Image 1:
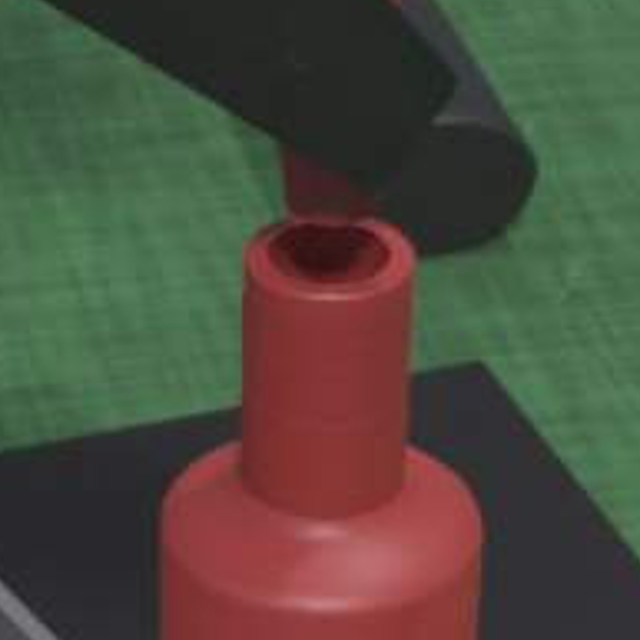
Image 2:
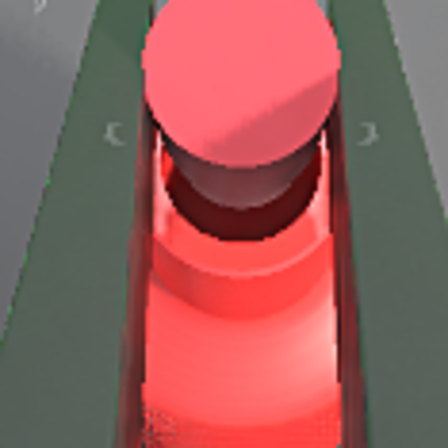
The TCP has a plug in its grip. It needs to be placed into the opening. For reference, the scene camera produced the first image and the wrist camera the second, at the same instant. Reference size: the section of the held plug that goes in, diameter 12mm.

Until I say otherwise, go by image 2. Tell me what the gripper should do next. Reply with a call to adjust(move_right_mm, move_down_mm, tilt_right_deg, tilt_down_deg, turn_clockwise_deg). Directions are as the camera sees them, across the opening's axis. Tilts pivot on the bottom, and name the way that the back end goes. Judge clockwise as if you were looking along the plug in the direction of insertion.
adjust(0.0, 0.2, 0, 0, 0)
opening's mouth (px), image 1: (328, 252)
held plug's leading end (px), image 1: (331, 202)
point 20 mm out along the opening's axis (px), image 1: (334, 77)
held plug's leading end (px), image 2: (241, 142)
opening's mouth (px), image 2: (241, 159)
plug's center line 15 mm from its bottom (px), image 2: (241, 101)
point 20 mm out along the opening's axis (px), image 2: (241, 106)
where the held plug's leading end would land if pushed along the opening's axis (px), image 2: (241, 157)
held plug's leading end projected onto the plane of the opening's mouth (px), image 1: (330, 252)
